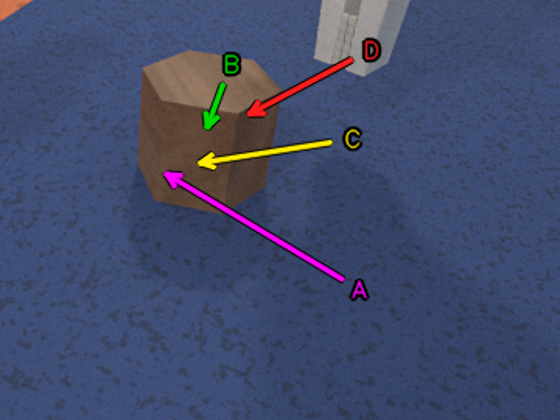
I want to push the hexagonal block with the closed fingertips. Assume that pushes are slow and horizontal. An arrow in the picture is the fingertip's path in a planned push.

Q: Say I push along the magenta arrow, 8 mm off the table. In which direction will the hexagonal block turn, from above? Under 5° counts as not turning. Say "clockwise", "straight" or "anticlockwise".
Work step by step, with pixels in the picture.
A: The push goes from (342, 279) to (166, 174).
In the picture, it goes mostly left.
The center of mass is at (205, 128). Projected to the push's height, it's at (202, 153).
The push's line passes below the center of mass.
Pushing left, below the center of mass, turns it clockwise.
Answer: clockwise
